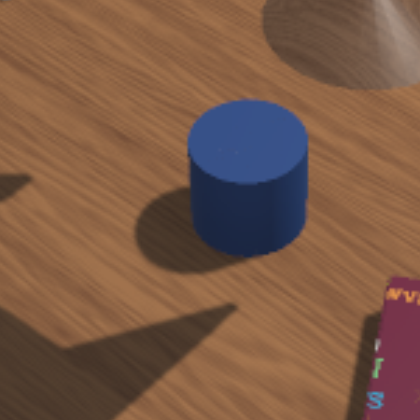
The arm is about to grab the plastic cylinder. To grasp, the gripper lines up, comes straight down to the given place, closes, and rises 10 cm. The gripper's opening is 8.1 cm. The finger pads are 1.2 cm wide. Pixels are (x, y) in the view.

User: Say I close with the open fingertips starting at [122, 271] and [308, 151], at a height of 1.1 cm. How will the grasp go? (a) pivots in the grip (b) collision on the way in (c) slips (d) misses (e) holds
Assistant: e
